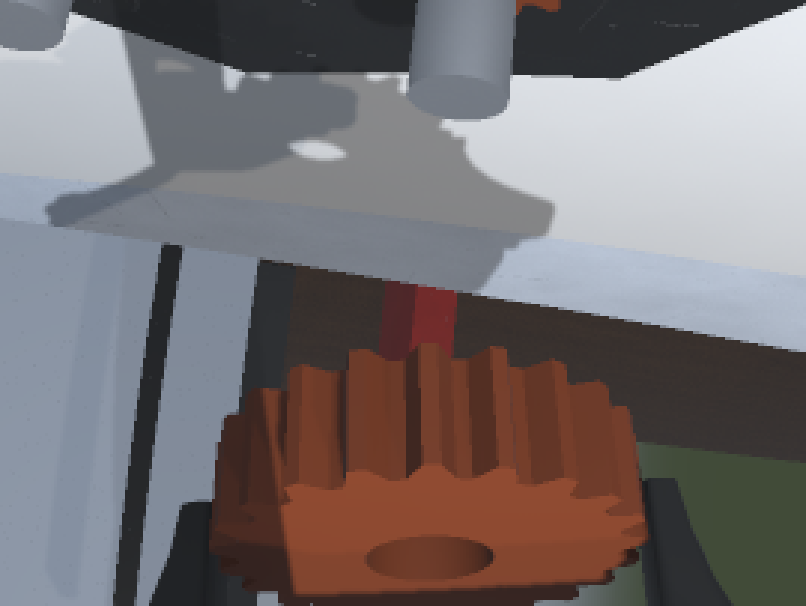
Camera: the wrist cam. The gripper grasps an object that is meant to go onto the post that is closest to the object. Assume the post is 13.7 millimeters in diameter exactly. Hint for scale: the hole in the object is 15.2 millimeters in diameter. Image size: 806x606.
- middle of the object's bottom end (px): (426, 456)
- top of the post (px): (457, 98)
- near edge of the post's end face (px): (460, 74)
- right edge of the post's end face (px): (509, 103)
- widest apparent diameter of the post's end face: 103 px
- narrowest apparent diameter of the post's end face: 45 px
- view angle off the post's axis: 63°
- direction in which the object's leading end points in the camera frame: [-0.03, -0.85, 0.53]
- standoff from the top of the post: 47 mm
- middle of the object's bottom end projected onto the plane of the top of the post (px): (459, 111)
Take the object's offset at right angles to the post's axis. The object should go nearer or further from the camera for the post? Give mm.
Nearer, 4 mm.
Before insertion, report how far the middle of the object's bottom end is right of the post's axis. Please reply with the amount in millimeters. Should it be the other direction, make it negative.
0
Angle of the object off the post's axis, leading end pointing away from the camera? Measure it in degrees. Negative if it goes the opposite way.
+20
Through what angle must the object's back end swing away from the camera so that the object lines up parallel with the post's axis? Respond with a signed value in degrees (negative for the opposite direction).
+20
